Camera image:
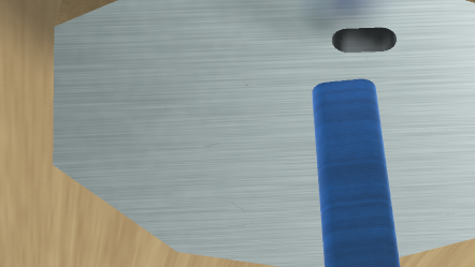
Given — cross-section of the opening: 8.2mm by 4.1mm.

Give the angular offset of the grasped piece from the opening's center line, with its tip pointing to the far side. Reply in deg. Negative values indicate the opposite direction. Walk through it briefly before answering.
If it were straight, the grasped piece would be seen about 47° from end-on
It's seen about 47° from end-on
Its rear end leans 47 - 47 = 0°
Final answer: 0

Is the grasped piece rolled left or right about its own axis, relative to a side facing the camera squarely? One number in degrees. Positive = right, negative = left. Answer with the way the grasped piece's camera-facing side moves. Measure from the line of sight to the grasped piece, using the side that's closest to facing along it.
-1

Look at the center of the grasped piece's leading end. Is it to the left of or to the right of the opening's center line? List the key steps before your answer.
Tip at (343, 88), opening at (364, 40)
Gap along the axis ≈ 6.4 mm
Pushed straight in, it lands at (343, 50)
Its miss has a component of 20.5 px left
Scale that way ≈ 7.89 px/mm
Offset = 20.5 / 7.89 = 2.6 mm
Final answer: left

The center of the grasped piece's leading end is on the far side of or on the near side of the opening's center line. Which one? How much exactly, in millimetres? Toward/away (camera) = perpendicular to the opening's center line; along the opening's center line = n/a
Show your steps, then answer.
Tip at (343, 88), opening at (364, 40)
Gap along the axis ≈ 6.4 mm
Pushed straight in, it lands at (343, 50)
Its miss has a component of 11.0 px to the far side
Scale that way ≈ 5.77 px/mm
Offset = 11.0 / 5.77 = 1.9 mm
Final answer: 1.9 mm to the far side

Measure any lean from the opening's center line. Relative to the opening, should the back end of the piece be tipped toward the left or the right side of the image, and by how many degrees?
Toward the left side, 5 degrees

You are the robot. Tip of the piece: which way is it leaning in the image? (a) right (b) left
b
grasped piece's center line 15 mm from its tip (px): (353, 185)
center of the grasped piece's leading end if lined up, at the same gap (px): (364, 77)
